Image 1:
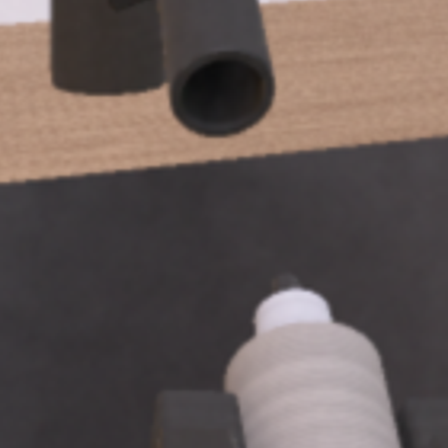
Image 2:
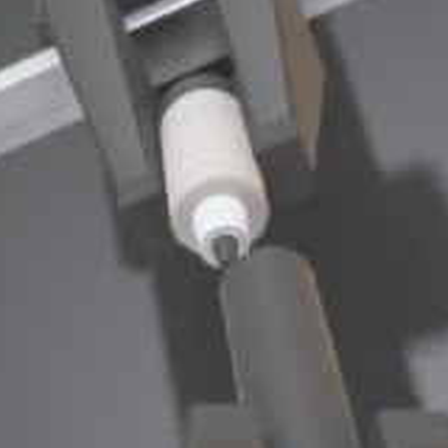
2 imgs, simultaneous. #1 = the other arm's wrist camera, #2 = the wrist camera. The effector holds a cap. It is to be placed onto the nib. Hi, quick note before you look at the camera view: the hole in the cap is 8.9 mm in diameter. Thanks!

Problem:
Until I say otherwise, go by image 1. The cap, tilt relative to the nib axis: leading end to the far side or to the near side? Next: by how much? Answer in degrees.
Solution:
0°
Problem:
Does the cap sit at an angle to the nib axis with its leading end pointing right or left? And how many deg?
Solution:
0°
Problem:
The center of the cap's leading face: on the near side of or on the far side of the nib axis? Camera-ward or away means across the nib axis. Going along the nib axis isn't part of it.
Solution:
Near side
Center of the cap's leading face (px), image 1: (222, 95)
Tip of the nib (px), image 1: (285, 282)
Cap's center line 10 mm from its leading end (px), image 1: (214, 45)
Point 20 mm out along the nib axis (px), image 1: (264, 165)
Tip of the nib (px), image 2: (228, 265)
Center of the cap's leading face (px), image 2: (266, 284)
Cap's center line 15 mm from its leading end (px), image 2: (282, 356)
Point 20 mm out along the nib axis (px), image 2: (243, 349)
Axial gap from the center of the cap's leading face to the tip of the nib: 20 mm
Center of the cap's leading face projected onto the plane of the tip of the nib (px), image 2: (248, 201)
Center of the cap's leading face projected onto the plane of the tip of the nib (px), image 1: (240, 212)
